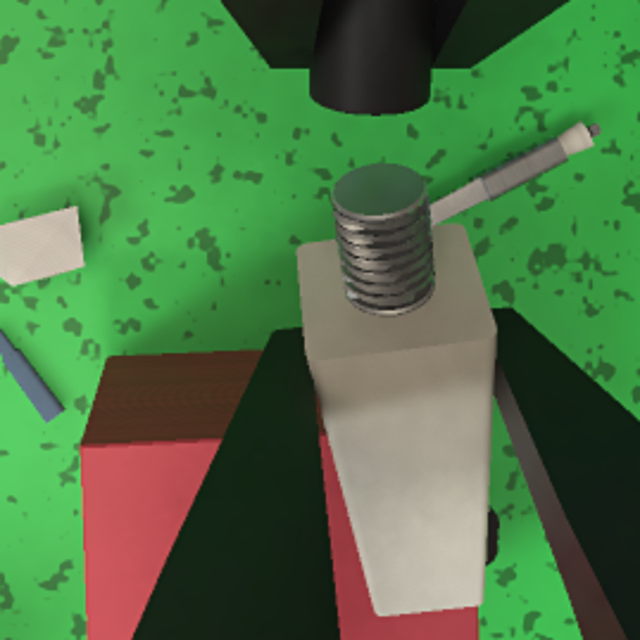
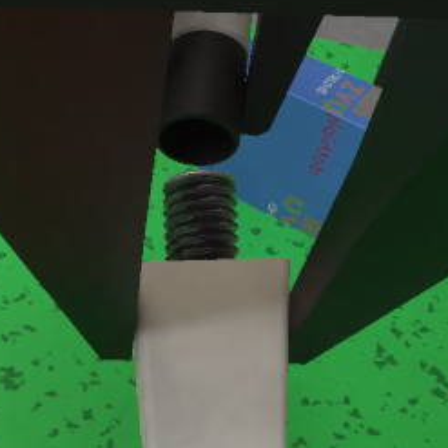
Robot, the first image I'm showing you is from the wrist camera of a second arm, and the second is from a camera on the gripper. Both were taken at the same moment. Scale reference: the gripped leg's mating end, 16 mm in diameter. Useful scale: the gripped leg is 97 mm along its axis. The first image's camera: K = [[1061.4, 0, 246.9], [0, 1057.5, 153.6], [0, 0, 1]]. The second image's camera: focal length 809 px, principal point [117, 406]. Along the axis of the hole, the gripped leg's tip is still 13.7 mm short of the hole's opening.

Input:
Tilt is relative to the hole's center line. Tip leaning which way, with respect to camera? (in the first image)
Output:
Toward the camera.

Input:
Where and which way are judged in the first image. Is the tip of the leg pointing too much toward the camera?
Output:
Yes

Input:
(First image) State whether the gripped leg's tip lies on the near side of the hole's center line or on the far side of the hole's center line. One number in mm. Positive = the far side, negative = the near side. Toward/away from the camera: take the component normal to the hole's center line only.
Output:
-5.2

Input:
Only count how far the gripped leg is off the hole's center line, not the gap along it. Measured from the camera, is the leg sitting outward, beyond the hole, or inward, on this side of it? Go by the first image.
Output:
Inward

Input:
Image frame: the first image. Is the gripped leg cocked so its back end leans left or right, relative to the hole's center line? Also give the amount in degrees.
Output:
Right, 8°
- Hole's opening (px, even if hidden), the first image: [369, 97]
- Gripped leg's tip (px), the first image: [378, 188]
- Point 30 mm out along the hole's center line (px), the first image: [362, 263]
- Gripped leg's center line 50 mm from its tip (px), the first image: [403, 406]
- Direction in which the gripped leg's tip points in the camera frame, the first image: [-0.16, -0.83, -0.54]
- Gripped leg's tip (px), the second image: [199, 182]
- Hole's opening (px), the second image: [196, 141]
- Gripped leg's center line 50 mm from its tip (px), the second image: [208, 416]
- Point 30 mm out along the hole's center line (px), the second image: [181, 262]
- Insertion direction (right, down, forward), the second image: [0.13, -0.95, 0.29]
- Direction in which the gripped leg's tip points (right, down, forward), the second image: [-0.03, -1.00, 0.08]
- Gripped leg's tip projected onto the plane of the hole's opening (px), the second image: [205, 127]
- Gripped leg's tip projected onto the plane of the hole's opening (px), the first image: [382, 107]

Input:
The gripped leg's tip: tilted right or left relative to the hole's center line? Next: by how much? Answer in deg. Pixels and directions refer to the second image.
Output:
Left, 9°
